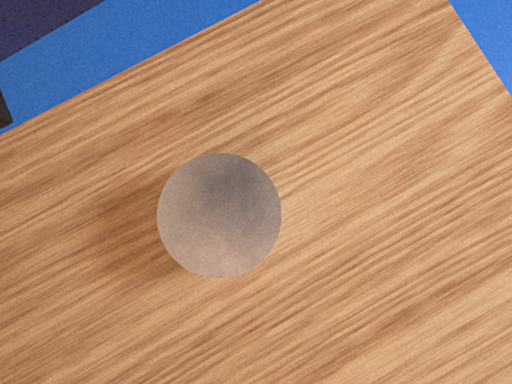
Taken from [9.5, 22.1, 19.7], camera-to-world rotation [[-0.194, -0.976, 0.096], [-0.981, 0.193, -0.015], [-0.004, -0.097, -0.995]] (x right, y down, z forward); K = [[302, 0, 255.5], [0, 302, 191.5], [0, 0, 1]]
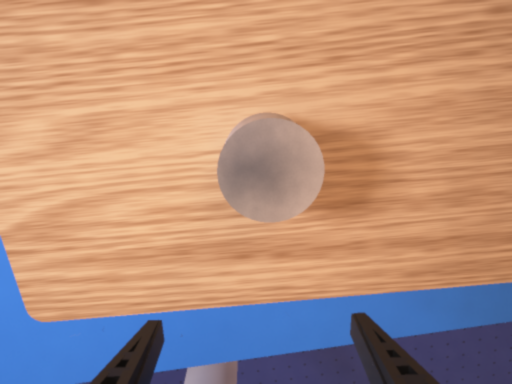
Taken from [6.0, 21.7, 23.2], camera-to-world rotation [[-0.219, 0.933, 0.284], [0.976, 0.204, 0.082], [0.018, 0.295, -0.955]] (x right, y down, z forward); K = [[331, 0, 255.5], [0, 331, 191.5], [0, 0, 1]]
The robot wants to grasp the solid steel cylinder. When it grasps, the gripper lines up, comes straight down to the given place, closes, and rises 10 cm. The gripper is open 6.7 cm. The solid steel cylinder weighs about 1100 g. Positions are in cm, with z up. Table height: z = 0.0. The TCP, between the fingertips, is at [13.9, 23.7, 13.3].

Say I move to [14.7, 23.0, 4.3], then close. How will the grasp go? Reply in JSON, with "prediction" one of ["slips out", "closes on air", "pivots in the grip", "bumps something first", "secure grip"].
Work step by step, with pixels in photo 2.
Open fingertips: [186, 237] and [293, 234]
Their height above the table: 4.3 cm
Way in: clear.
Between the pads: nothing. They close 0.5 cm to the side of it.
Answer: {"prediction": "closes on air"}

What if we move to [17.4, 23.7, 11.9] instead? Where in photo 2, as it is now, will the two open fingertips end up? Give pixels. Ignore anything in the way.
[160, 372] and [316, 366]

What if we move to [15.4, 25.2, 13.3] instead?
[198, 370] and [377, 363]
